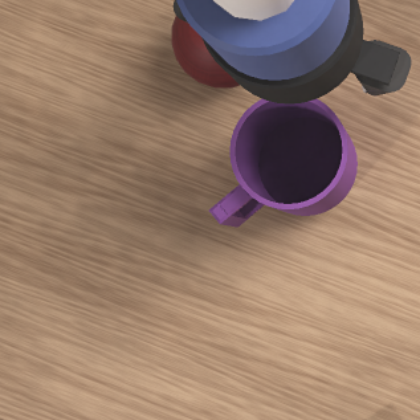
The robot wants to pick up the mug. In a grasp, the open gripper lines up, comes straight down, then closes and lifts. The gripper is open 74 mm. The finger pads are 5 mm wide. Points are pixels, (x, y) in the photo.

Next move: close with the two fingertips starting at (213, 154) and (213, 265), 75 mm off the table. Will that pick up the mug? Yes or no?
No
